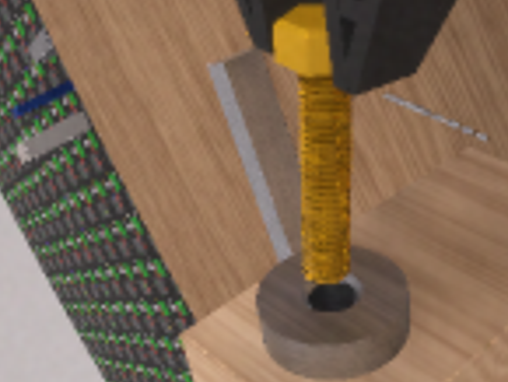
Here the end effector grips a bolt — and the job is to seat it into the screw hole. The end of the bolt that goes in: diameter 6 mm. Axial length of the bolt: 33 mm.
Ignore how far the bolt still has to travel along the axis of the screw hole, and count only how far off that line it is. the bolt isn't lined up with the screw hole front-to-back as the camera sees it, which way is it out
forward, toward the camera

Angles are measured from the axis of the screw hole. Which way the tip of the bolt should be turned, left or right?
It should be turned to the right.

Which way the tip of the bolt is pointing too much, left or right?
It points too much to the left.

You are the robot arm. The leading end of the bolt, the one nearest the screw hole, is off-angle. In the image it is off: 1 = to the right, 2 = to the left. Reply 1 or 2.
2
